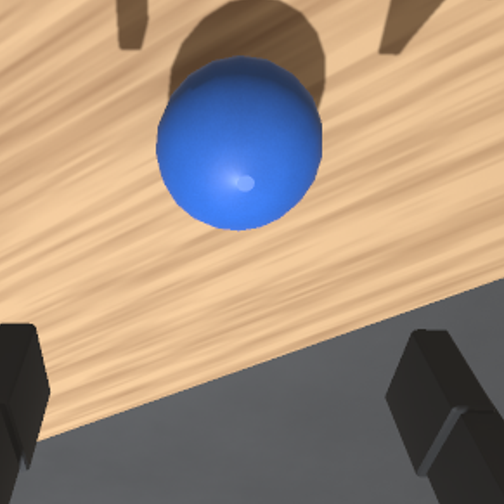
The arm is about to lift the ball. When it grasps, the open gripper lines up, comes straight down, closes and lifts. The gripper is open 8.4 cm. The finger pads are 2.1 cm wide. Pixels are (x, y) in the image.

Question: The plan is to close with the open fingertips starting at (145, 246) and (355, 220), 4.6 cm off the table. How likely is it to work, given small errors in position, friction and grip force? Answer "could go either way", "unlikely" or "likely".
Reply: unlikely
